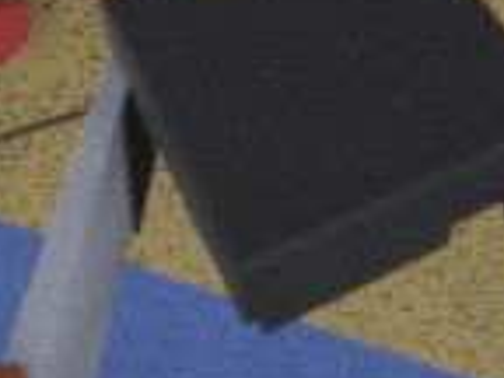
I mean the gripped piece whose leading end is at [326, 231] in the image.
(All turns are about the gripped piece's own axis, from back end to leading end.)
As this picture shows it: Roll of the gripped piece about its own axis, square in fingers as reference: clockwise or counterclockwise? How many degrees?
counterclockwise, 28°
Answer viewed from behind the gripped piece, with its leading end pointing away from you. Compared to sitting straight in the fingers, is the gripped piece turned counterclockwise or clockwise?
counterclockwise
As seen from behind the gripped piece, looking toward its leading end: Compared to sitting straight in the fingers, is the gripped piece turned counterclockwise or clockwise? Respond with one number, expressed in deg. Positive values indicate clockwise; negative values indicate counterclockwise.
-28
